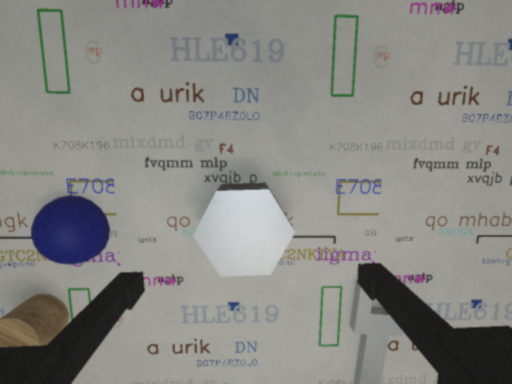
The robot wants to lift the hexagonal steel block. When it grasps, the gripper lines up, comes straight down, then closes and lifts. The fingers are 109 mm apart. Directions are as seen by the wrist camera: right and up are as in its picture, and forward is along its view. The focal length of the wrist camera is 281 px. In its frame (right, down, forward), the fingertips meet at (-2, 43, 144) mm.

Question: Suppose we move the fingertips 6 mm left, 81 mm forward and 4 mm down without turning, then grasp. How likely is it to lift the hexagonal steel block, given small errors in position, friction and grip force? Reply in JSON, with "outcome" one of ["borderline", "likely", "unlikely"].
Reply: {"outcome": "unlikely"}
